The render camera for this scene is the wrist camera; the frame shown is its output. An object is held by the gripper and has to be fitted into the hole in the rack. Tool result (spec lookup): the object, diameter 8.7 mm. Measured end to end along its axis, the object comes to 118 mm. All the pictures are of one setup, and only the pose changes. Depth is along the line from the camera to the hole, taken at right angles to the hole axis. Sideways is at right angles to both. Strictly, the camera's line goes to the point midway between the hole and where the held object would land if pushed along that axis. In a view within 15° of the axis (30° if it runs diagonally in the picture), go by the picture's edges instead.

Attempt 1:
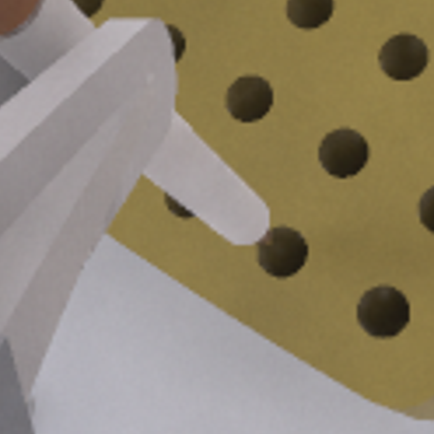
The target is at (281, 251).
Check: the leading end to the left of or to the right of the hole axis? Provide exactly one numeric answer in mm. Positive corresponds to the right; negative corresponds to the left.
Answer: 0.0
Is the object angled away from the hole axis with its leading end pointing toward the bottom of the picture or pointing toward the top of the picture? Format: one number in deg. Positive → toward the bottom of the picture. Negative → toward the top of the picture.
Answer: 0
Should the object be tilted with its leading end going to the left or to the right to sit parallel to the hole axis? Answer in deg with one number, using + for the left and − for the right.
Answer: 0
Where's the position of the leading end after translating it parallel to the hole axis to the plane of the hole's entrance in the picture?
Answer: (281, 251)
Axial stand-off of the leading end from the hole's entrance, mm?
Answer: 9.5 mm

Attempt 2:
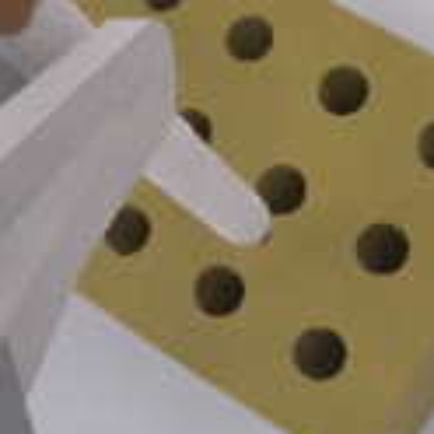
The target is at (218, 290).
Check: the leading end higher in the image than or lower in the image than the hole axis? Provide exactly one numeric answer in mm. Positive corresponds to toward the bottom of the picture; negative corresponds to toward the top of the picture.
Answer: -12.5
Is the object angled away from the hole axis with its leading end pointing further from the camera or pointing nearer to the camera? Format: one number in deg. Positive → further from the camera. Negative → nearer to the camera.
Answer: +1
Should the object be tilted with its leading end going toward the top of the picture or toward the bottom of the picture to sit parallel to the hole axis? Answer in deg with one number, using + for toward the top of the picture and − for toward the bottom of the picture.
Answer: +1
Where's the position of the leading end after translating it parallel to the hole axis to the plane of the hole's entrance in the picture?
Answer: (278, 247)
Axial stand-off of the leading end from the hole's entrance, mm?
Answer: 5.9 mm

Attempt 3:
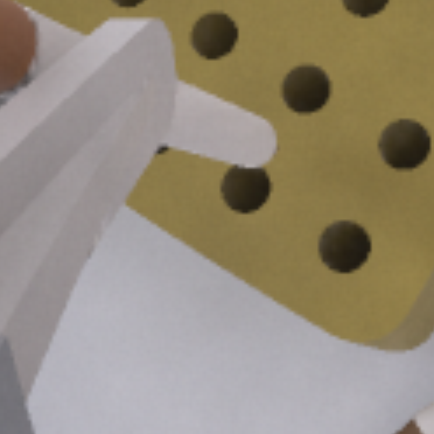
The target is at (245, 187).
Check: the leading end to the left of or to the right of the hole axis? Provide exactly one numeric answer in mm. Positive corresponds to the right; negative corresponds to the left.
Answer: +7.9
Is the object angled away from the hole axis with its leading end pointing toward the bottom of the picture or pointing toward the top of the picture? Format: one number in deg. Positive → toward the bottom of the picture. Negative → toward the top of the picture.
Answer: -7
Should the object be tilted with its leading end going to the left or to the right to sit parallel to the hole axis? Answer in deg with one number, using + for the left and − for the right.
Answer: 0
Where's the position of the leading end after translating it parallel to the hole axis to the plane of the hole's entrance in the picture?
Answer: (288, 160)
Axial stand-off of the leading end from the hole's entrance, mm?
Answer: 9.1 mm

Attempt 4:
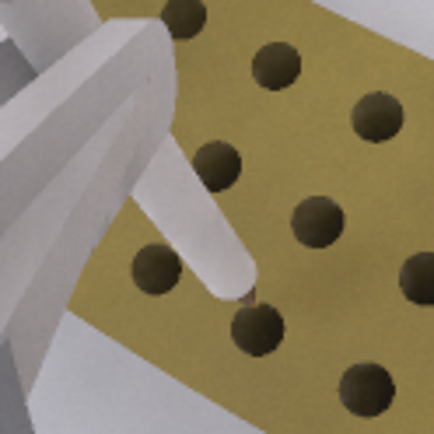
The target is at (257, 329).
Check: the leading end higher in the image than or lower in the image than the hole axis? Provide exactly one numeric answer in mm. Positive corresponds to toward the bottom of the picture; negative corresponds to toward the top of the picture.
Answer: -3.4
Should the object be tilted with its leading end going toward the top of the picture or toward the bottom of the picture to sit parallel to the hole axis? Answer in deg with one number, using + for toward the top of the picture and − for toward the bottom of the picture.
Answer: +8
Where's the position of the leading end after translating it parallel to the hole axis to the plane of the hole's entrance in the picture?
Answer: (258, 307)
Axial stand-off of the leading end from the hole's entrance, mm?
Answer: 2.7 mm
